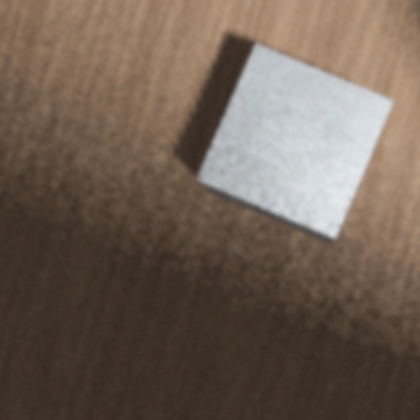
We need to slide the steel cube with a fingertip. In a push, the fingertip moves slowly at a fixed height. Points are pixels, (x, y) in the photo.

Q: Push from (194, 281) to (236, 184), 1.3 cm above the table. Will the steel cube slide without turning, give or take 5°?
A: No
